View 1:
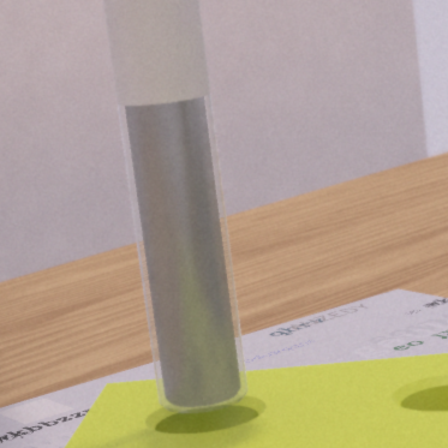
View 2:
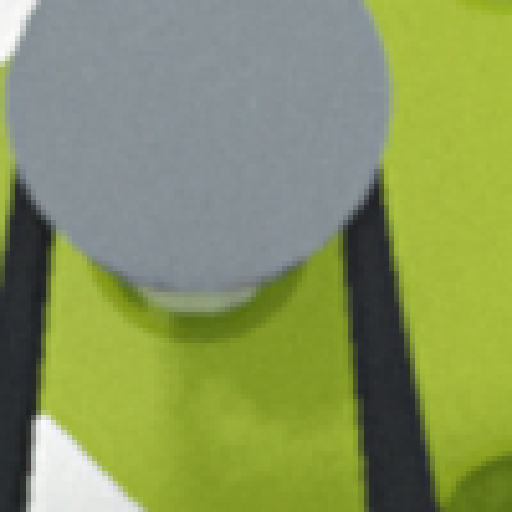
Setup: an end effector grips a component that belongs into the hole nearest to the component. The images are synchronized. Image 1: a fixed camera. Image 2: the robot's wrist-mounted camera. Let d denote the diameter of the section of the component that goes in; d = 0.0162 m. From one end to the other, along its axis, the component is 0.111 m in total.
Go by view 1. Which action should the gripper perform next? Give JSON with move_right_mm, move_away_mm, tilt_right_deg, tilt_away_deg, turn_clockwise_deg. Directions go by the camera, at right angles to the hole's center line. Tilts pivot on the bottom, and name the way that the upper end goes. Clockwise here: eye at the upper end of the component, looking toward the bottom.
{"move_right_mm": 0.0, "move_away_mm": 0.0, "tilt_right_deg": 0, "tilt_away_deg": 0, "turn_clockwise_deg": 0}
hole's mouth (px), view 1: x=205, y=413
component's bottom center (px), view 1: x=204, y=400
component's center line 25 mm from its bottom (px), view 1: x=186, y=266
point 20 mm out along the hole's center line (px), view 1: x=191, y=307
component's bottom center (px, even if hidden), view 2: x=198, y=230
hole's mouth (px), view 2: x=197, y=231
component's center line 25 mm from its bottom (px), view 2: x=198, y=212
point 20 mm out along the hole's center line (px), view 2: x=198, y=218
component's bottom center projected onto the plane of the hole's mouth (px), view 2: x=197, y=231
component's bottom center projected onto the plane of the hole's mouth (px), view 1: x=206, y=413
